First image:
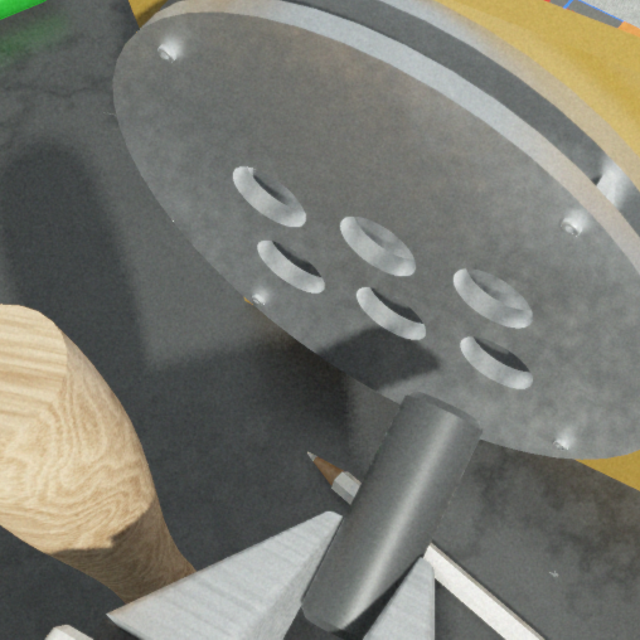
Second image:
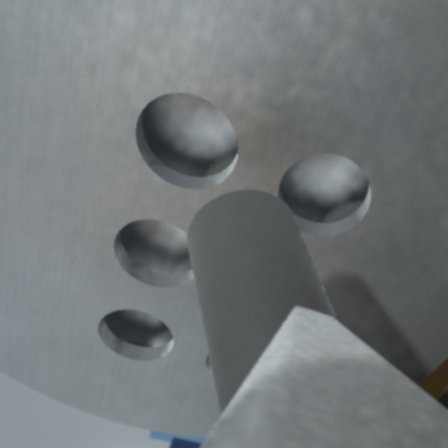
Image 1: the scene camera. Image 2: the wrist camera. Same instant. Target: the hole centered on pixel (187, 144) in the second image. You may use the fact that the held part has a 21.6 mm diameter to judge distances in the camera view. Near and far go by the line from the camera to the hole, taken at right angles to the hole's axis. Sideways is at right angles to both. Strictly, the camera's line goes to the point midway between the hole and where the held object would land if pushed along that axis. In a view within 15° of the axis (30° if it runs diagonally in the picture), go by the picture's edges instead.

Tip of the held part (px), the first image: (447, 406)
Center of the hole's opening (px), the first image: (492, 298)
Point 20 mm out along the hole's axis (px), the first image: (452, 361)
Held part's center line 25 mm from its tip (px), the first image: (402, 499)
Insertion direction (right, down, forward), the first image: [0.46, -0.74, 0.49]
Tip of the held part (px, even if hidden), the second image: (241, 230)
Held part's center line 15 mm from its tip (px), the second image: (257, 282)
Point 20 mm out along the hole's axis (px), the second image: (169, 191)
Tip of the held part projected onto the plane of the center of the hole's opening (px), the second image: (252, 168)
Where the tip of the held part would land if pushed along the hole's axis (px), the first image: (495, 330)

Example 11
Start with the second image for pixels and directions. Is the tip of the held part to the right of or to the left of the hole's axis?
Right

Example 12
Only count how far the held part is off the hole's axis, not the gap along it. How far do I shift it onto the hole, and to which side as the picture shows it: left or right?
15.3 mm to the left

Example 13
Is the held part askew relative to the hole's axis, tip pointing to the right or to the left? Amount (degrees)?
17° left

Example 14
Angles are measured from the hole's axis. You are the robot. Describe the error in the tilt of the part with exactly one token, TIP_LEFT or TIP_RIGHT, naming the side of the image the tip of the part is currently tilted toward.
TIP_LEFT

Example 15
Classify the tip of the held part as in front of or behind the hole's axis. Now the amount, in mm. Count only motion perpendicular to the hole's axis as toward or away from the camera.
0.2 mm behind

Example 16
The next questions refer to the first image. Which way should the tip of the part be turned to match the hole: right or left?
Right

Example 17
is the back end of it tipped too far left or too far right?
right
